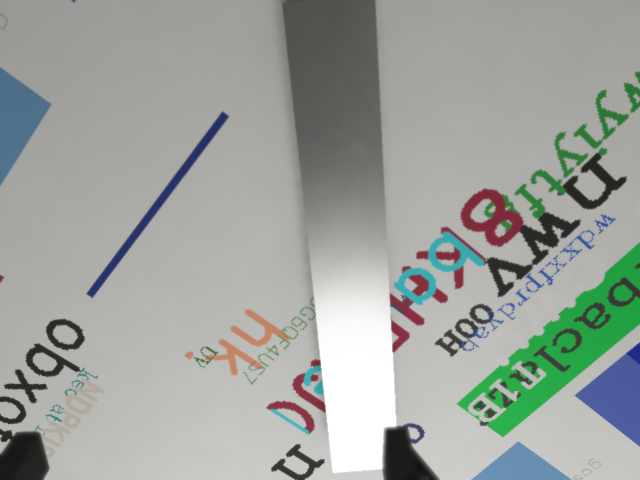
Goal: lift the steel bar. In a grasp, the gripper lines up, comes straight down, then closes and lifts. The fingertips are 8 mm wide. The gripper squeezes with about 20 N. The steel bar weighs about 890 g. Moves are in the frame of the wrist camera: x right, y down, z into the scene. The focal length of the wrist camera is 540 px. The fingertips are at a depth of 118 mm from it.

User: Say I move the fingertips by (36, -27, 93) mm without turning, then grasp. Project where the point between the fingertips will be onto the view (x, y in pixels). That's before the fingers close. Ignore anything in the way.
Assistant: (354, 285)

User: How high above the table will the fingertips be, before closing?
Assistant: 26 mm

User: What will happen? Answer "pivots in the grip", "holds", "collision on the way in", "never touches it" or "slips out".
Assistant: never touches it
